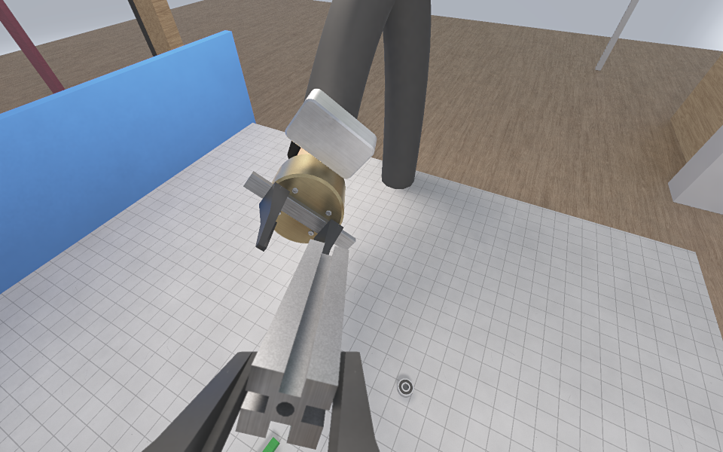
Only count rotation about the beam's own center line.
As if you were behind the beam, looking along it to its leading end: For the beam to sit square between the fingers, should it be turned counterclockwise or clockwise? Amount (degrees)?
Counterclockwise, 17 deg

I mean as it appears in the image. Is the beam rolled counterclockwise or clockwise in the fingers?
Clockwise
